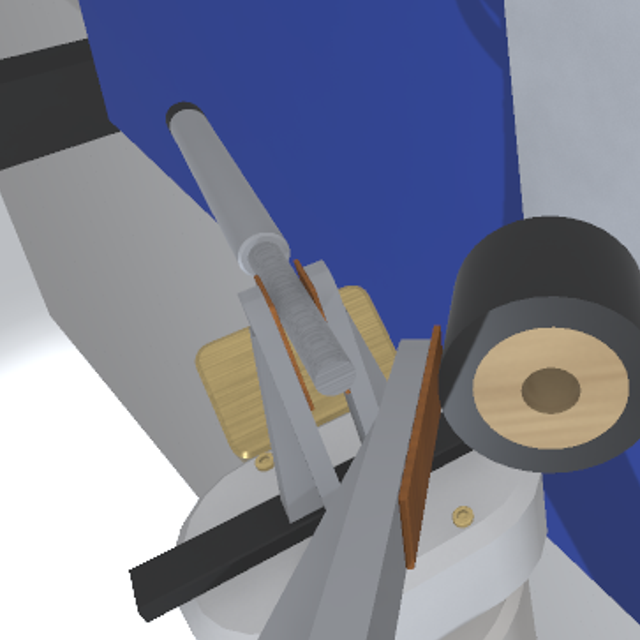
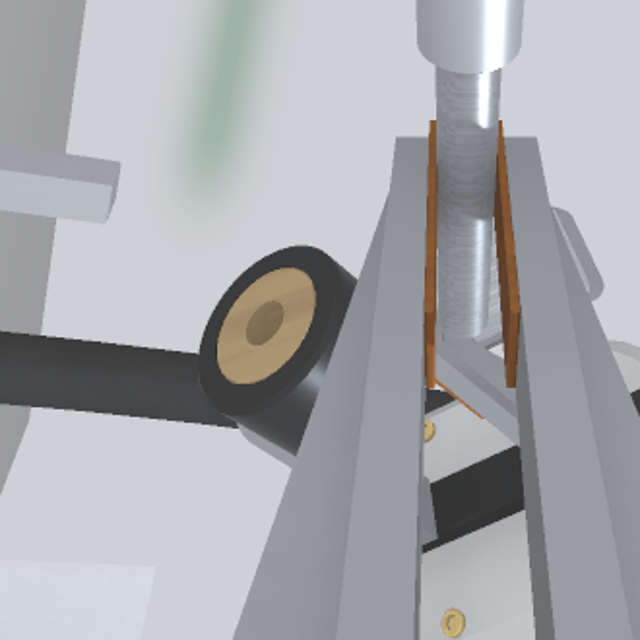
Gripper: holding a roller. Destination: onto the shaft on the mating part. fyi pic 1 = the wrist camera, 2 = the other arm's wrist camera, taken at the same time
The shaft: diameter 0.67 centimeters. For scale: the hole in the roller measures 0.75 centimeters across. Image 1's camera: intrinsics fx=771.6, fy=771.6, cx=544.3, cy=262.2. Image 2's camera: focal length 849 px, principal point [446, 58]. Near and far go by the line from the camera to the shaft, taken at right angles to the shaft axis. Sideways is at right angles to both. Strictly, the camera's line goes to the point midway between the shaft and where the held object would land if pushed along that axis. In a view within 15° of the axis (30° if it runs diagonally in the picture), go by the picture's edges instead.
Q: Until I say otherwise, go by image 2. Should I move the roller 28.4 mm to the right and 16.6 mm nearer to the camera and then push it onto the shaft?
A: Not yet. Tilt the roller's tail end 31° to the left, pivoting on its leading end. Then make that move, and push it straight on.

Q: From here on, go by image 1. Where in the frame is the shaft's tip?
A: [335, 378]

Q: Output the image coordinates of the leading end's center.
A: [549, 298]

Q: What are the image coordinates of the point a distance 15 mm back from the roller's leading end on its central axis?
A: [550, 360]

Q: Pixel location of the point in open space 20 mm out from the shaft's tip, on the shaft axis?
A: [380, 454]

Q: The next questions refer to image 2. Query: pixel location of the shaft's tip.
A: [463, 316]

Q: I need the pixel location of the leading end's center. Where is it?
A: [264, 322]

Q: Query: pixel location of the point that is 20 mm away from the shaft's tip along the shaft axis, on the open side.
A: [461, 395]

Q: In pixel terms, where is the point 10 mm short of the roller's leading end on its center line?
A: [303, 349]

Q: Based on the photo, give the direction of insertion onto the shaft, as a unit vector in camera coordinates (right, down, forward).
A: [0.00, -0.78, -0.63]

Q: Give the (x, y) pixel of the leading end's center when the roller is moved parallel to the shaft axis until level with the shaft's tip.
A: [247, 249]

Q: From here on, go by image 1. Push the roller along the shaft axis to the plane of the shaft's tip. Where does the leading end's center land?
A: [492, 247]

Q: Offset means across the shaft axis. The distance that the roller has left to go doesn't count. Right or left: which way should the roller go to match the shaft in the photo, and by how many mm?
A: Left, 32.9 mm

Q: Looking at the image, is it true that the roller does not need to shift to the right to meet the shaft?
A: Yes
